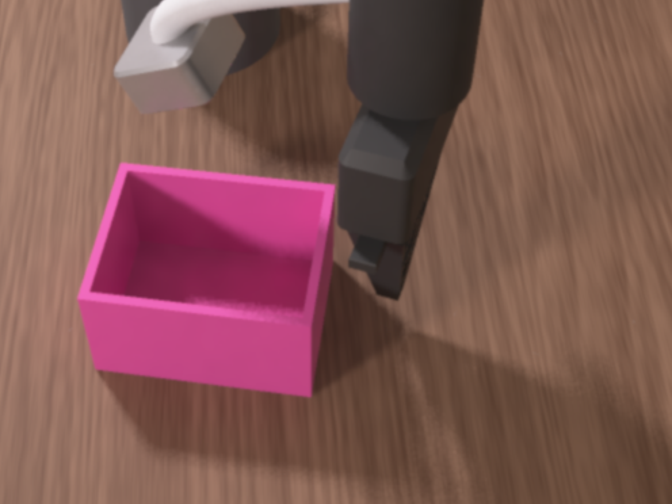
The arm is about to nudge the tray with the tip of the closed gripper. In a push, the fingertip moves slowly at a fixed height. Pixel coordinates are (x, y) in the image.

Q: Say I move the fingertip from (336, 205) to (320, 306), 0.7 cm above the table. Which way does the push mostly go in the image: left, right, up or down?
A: down

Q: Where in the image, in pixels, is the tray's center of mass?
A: (214, 284)

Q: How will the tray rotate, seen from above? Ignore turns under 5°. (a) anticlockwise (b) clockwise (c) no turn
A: b
